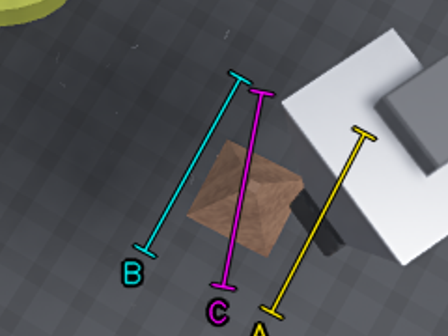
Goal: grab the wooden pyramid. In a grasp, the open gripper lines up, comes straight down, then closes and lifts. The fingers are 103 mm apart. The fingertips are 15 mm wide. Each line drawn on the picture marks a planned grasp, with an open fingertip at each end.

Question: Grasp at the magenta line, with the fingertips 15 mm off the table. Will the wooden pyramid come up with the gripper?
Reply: No.
